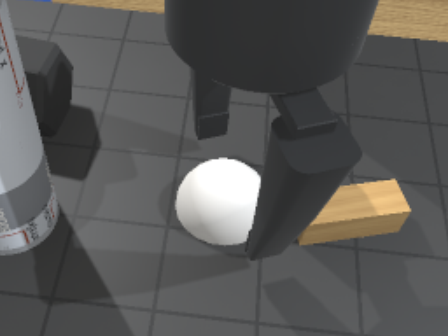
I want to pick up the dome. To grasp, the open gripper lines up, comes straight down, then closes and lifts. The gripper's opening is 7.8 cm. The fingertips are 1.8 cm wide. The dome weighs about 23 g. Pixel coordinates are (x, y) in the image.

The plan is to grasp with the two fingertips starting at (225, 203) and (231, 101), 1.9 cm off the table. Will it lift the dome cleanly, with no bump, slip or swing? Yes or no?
No
